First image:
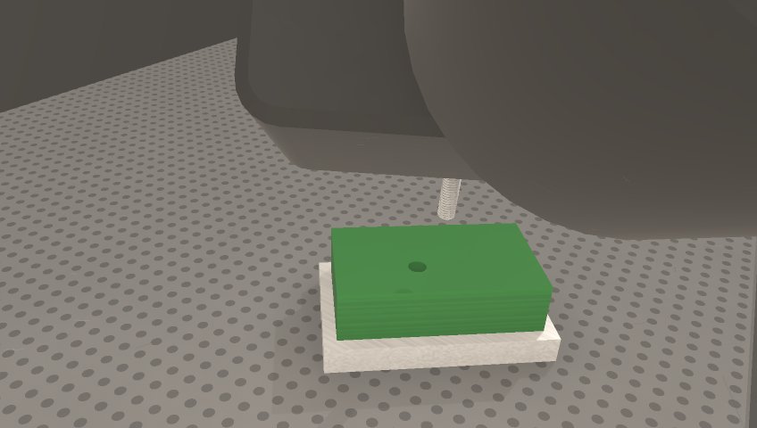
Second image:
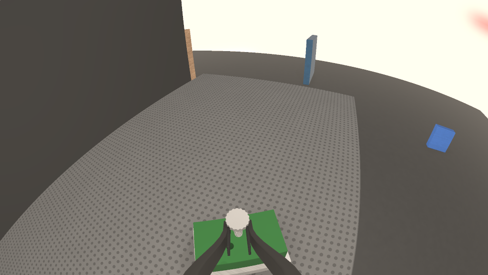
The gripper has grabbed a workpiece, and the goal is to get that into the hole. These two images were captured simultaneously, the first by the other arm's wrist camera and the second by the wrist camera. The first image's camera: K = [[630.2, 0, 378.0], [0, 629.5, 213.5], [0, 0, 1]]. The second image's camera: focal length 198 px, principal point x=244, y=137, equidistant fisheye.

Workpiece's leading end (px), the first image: x=446, y=214
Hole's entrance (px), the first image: x=417, y=266
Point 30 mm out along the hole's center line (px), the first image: x=422, y=211
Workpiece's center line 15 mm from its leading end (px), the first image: x=450, y=187
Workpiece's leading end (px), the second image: x=238, y=233
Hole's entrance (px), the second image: x=229, y=246
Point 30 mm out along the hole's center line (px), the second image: x=226, y=234
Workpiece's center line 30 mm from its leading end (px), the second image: x=237, y=222
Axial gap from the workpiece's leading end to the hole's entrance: 27.7 mm
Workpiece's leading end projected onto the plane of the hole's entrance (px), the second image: x=239, y=244
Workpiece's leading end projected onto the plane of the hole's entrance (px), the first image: x=440, y=265

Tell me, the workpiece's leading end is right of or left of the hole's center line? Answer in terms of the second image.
Right

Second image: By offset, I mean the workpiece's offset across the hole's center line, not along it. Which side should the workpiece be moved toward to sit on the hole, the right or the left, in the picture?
left

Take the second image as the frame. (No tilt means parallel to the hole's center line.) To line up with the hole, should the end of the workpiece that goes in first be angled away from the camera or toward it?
toward

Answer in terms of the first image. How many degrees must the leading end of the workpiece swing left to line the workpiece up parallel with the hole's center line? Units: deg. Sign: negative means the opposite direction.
-2

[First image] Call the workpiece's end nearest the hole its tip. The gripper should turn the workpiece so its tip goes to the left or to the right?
So the tip goes to the right.

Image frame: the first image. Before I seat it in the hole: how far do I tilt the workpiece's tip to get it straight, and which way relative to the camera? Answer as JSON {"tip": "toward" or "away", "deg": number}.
{"tip": "toward", "deg": 8}

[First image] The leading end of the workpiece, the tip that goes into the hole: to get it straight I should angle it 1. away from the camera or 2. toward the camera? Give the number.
2
